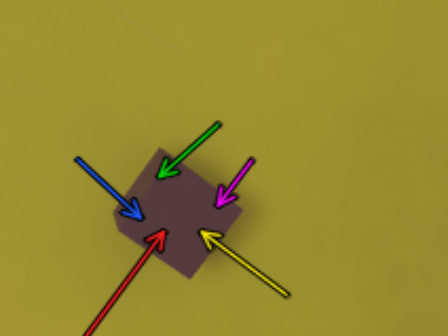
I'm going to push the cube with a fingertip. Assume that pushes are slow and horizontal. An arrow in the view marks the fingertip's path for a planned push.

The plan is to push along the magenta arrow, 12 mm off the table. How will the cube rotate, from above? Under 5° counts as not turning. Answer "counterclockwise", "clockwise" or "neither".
clockwise

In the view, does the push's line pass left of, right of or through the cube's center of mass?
Right of it

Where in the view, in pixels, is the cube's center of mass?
(174, 210)

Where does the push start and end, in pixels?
From (251, 160) to (218, 205)
